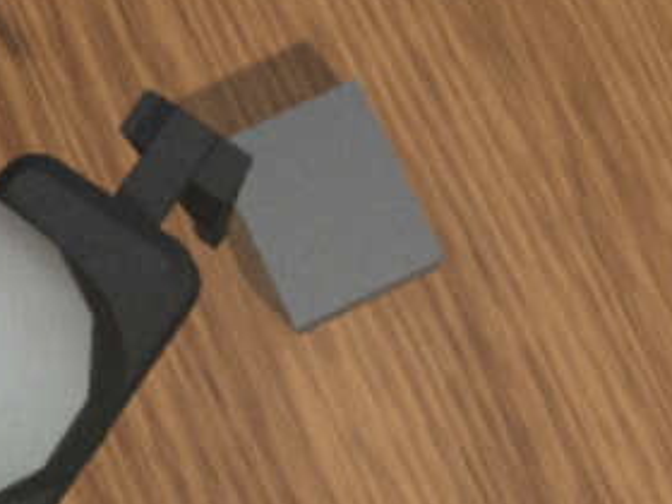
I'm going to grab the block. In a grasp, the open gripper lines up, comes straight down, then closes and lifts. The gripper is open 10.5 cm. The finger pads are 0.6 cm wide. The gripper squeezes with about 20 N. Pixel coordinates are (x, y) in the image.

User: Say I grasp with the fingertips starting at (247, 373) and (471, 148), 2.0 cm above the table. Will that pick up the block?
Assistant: Yes
